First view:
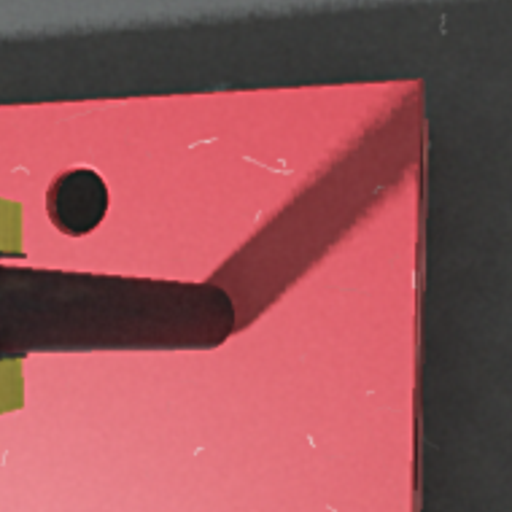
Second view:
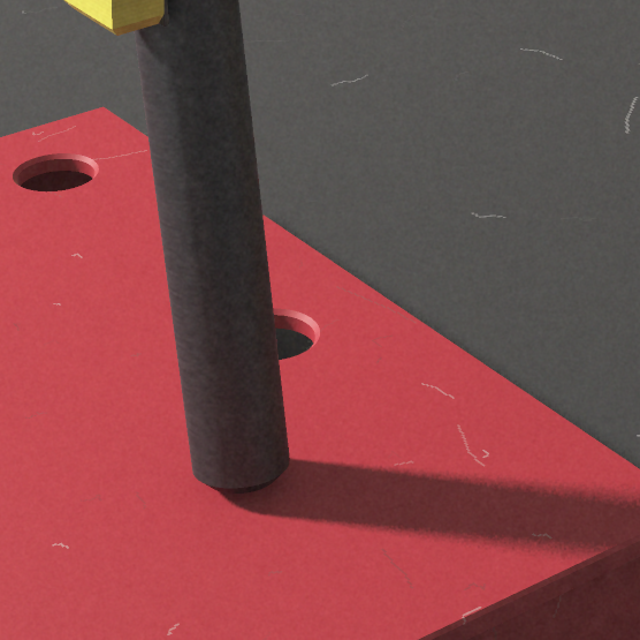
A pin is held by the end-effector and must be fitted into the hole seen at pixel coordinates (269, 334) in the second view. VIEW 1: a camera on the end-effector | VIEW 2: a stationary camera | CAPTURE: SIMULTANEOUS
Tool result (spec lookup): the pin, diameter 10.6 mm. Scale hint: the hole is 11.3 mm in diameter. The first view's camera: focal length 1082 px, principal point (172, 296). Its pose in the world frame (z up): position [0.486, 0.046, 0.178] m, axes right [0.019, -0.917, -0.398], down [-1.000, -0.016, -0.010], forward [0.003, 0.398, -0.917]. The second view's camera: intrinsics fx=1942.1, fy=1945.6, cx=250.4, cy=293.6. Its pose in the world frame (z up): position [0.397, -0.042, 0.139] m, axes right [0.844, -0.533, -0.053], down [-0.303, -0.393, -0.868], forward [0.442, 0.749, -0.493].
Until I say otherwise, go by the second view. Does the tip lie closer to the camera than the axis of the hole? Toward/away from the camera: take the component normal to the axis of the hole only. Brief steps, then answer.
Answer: The second view: tip at (242, 476), hole at (269, 334)
The first view: tip at (209, 317), hole at (77, 199)
Let g be the gap along the axis, d the offset away from the second view's camera, and s the offset to the right in the second view
s ≈ -4.1 mm
In the second view it looks -15.2 mm out along the axis: 0.86 g + 0.51 d + 0.01 s = -15.2
In the first view it looks -23.9 mm out along the axis: 0.48 g + 0.82 d - 0.3 s = -23.9
Solving: g = 0.8 mm, d = -31.1 mm
Answer: Yes
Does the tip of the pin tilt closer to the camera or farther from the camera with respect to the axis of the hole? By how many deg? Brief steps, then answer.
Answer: If it were straight, the pin would be seen about 55° from end-on
It's seen about 63° from end-on
Its tail end leans 63 - 55 = 8° farther from the camera, so its tip points closer to the camera
Answer: Closer, 8°
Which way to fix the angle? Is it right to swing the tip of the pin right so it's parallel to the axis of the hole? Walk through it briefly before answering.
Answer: Tip at (242, 476)
50 mm back along its center line: (187, 27)
If it were straight, that would be at (213, 46)
The difference has a component of 25.6 px left
At about 10.28 px/mm, that's 25.6 / 10.28 = 2.5 mm
Its tail end leans asin(2.5 / 50) = 3° that way, so its tip points right
Answer: No
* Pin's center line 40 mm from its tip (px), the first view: (55, 311)
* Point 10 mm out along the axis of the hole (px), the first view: (47, 194)
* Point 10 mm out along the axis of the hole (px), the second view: (265, 262)
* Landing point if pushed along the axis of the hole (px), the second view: (242, 481)
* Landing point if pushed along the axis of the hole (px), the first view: (210, 317)
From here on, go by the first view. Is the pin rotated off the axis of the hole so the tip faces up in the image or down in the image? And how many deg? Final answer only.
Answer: Down, 1°
